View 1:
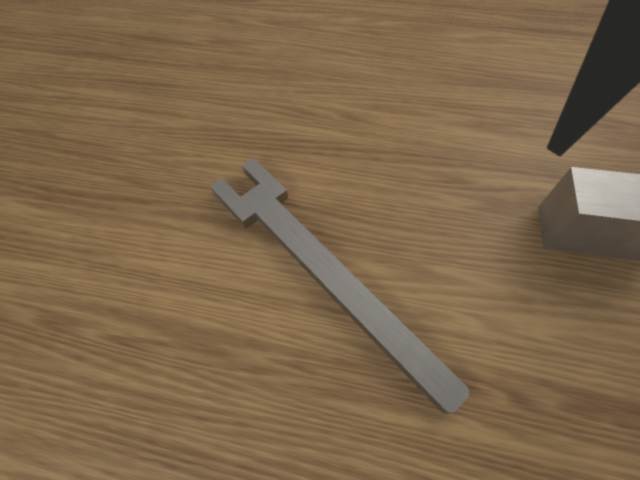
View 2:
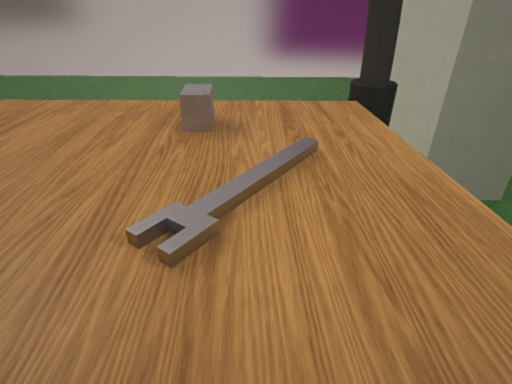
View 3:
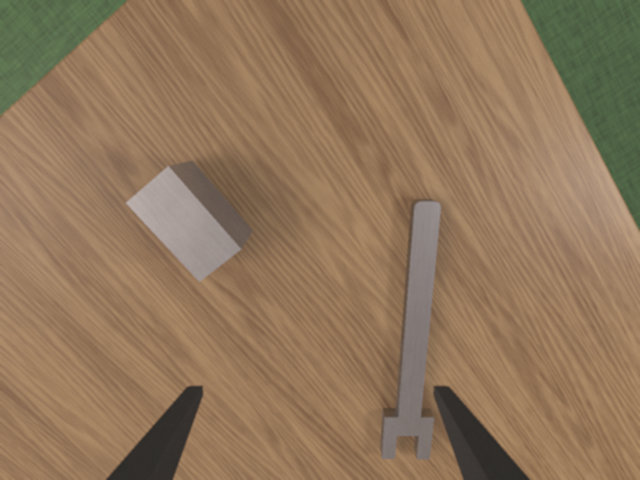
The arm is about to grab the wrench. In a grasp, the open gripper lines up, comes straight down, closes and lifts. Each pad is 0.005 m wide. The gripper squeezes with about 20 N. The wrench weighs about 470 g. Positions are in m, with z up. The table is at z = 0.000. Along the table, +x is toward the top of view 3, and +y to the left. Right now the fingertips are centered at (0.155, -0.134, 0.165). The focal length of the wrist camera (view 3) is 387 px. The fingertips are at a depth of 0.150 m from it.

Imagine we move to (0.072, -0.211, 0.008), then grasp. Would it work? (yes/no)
yes

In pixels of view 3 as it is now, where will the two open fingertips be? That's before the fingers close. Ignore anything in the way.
(357, 353) and (463, 353)

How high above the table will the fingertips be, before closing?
0.008 m

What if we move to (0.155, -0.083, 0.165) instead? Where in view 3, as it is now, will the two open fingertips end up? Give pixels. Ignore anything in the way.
(70, 389) and (301, 389)

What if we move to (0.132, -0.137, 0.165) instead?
(216, 439) and (436, 439)

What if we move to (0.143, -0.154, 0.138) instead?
(264, 374) and (456, 374)

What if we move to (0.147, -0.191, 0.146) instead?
(346, 376) and (547, 376)
